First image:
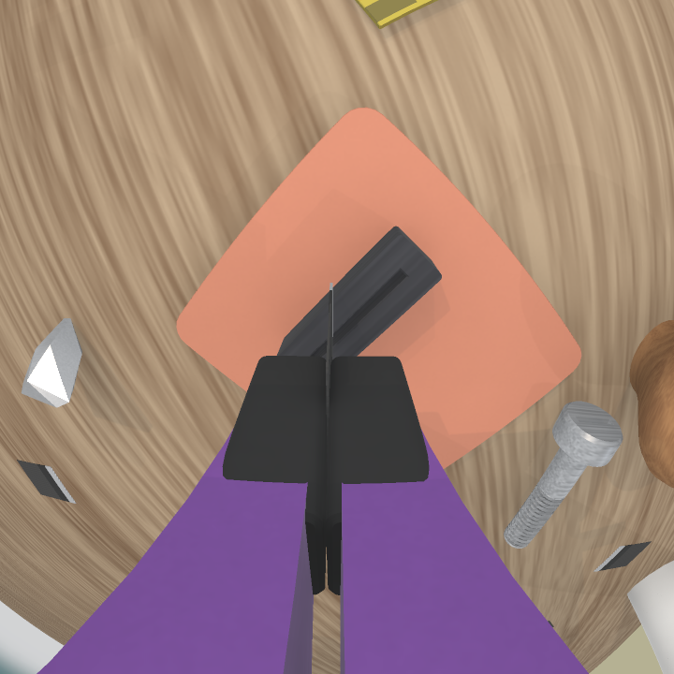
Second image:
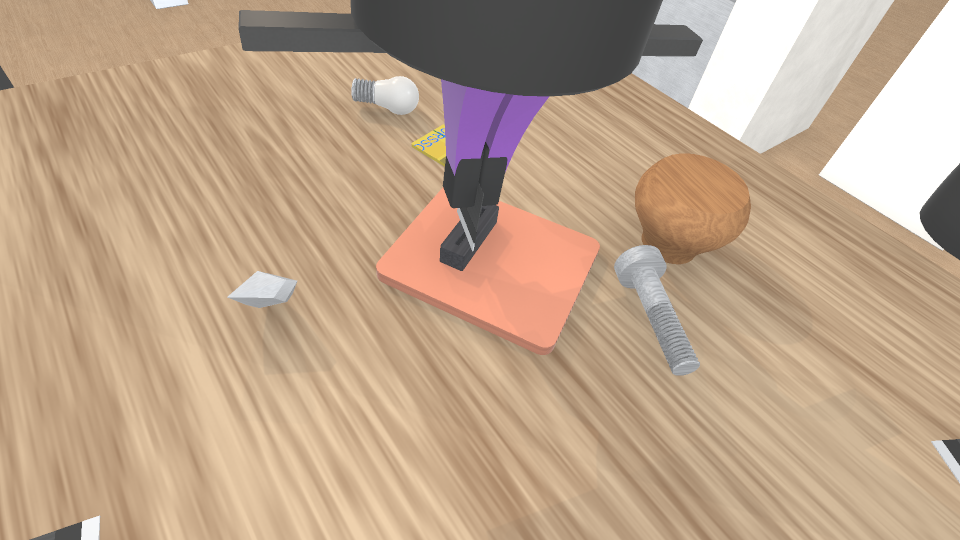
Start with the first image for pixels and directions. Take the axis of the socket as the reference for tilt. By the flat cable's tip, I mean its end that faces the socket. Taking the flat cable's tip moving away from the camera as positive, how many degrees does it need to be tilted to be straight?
-1.6°
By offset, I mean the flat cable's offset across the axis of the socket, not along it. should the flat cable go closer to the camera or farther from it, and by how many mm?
closer to the camera, 4.3 mm
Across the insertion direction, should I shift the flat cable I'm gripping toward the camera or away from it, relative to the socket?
I should shift it toward the camera.
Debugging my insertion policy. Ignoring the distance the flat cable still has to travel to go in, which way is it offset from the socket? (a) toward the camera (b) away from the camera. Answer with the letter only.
b
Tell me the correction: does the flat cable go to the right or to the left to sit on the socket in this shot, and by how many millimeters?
To the right, 3.4 millimeters
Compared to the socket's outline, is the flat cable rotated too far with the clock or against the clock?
against
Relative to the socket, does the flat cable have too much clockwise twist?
No.
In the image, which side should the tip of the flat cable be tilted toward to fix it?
Right
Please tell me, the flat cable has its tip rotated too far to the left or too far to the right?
Too far to the left.
